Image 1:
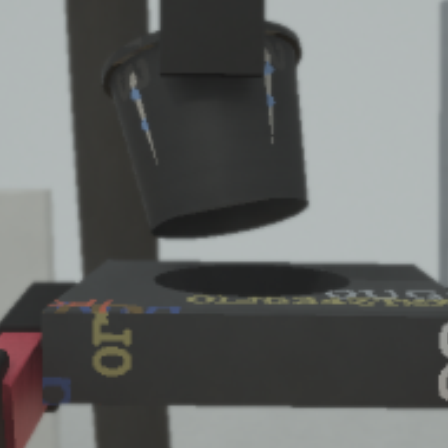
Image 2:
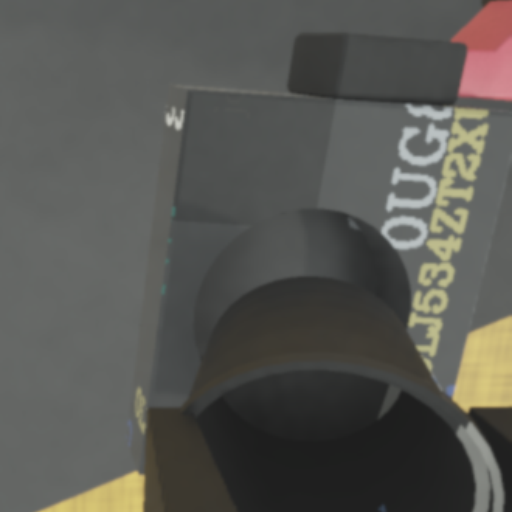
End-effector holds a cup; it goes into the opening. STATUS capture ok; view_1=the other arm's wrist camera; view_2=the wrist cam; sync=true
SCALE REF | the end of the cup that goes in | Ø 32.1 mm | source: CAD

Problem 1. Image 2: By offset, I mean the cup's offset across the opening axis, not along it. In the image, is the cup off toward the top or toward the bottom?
Bottom
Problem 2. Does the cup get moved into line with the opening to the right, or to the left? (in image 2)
right
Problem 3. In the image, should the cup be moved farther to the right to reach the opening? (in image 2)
Yes
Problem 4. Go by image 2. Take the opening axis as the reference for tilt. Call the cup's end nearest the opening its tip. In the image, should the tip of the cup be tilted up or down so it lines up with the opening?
down
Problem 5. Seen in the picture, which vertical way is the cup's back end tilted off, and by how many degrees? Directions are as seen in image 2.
Down, 10°
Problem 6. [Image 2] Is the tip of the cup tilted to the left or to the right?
The tip is tilted to the right.
